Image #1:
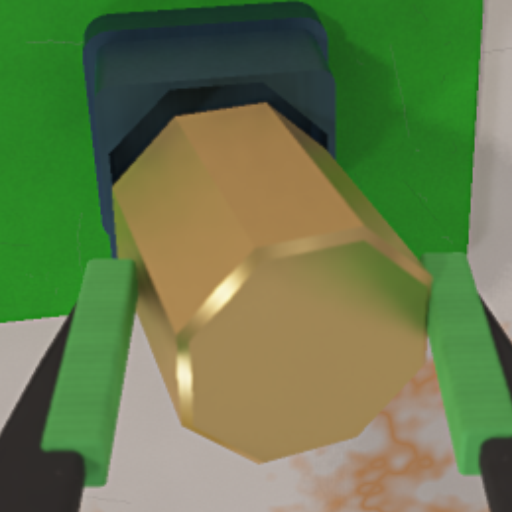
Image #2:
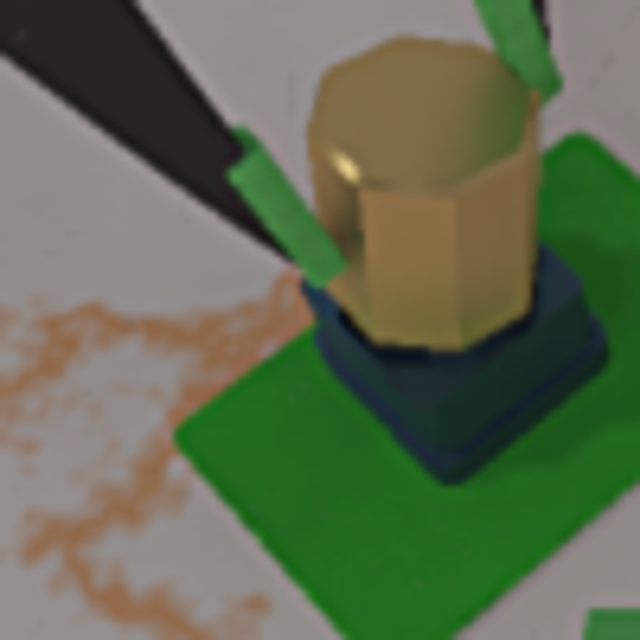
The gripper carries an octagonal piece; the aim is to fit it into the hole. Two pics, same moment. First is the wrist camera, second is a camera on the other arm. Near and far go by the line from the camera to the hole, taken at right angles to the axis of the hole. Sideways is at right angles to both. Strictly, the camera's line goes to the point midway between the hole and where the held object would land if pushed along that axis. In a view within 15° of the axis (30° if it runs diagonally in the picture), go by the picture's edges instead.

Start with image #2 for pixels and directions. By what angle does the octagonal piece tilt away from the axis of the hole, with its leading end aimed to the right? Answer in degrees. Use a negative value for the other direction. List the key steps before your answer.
Leading end at [434, 273]
30 mm back along its center line: [427, 150]
If it were straight, that would be at [395, 168]
The difference has a component of 36.1 px to the right
At about 6.43 px/mm, that's 36.1 / 6.43 = 5.6 mm
Its tail end leans asin(5.6 / 30) = 11° that way, so its leading end points to the left
Final answer: -11

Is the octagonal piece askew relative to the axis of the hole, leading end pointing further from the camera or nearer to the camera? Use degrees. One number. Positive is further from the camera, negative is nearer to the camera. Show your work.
If it were straight, the octagonal piece would be seen about 35° from end-on
It's seen about 40° from end-on
Its tail end leans 40 - 35 = 5° further from the camera, so its leading end points nearer to the camera
Final answer: -5

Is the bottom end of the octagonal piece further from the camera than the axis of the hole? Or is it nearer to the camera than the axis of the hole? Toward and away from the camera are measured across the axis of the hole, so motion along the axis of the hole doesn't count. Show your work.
Image #2: leading end at [434, 273], hole at [440, 284]
Image #1: leading end at [221, 203], hole at [222, 183]
Let g be the gap along the axis, d the offset away from image #2's camera, and s the offset to the right in image #2
s ≈ -0.2 mm
In image #2 it looks 2.1 mm out along the axis: 0.57 g + 0.82 d = 2.1
In image #1 it looks 3.2 mm out along the axis: 0.5 g - 0.76 d + 0.4 s = 3.2
Solving: g = 5.1 mm, d = -1.0 mm
Final answer: nearer
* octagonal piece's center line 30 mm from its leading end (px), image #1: [287, 314]
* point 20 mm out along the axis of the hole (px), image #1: [235, 252]
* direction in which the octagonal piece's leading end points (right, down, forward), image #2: [-0.11, 0.60, 0.79]
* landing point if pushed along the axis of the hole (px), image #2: [440, 289]
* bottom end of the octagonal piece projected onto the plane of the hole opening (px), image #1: [218, 187]
